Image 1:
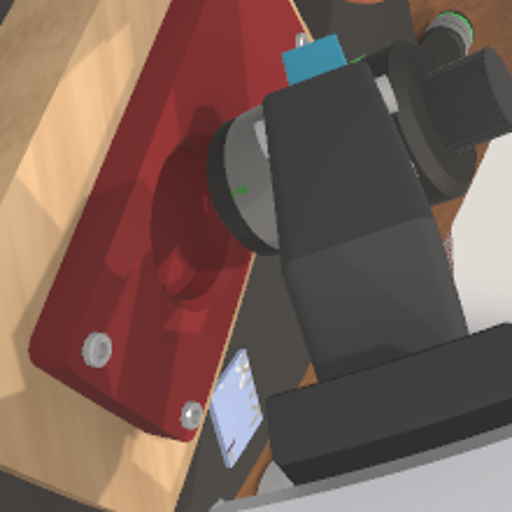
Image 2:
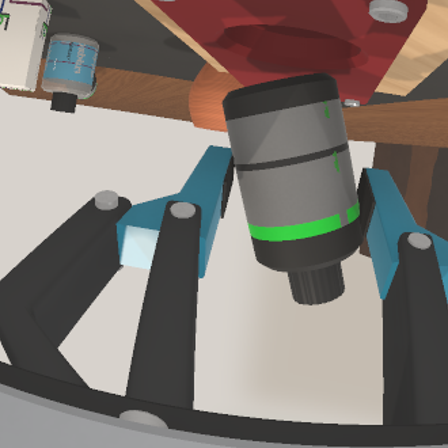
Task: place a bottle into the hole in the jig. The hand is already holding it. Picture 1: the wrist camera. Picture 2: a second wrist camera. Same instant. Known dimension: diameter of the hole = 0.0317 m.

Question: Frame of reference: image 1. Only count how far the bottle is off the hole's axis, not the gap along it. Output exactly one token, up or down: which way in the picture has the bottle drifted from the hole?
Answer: up

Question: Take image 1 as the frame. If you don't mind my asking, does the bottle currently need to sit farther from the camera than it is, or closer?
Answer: closer

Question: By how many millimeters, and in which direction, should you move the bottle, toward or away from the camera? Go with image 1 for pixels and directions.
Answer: 8.0 mm toward the camera

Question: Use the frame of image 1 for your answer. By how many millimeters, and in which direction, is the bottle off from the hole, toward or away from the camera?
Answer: 8.0 mm away from the camera

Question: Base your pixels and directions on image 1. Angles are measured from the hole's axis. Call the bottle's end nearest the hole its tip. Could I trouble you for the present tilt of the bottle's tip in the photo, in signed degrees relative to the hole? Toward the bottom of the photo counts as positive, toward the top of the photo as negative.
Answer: +17°

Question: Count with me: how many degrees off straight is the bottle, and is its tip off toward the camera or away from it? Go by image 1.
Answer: 12 degrees, away from the camera.

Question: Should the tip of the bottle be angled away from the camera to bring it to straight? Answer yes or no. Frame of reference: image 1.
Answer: no
